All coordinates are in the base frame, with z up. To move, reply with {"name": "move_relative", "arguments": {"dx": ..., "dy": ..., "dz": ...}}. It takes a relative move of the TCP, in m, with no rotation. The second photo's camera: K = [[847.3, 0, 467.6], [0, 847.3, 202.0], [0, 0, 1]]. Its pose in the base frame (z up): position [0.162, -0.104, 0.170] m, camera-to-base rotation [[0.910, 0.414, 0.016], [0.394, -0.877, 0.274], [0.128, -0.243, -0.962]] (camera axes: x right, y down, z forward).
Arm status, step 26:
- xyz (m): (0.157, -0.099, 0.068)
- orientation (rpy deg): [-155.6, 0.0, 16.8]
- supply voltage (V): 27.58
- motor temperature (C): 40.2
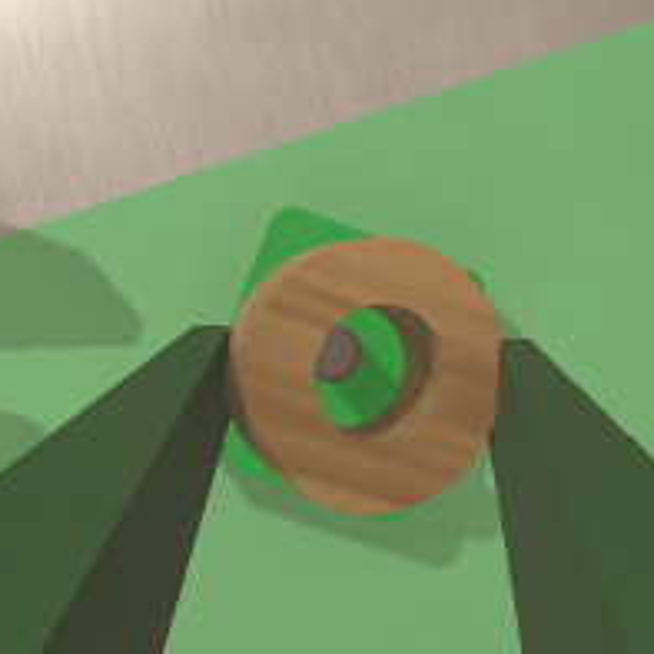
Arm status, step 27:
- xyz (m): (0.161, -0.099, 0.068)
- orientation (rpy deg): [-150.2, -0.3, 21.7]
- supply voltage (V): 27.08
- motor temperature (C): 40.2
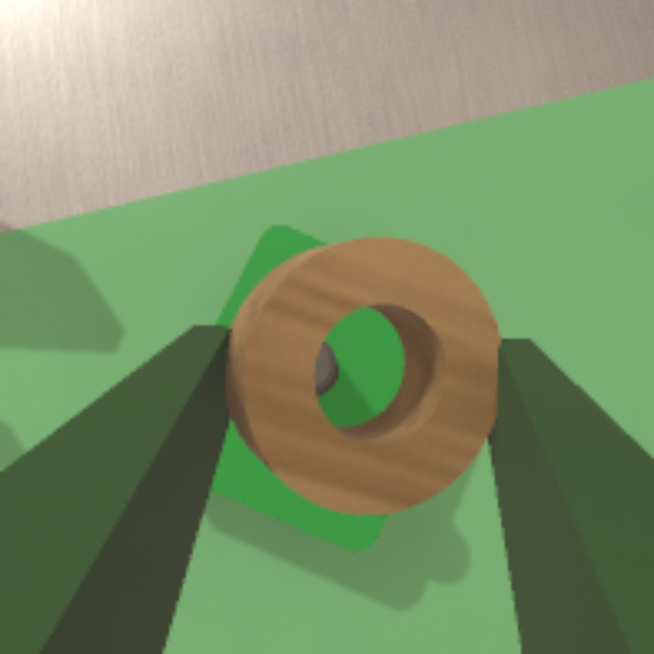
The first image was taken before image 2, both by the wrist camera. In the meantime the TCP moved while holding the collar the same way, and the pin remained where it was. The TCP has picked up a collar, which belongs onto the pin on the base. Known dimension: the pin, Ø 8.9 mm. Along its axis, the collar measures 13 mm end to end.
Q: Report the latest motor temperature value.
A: 40.2 C
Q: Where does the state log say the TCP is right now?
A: (0.161, -0.099, 0.068)
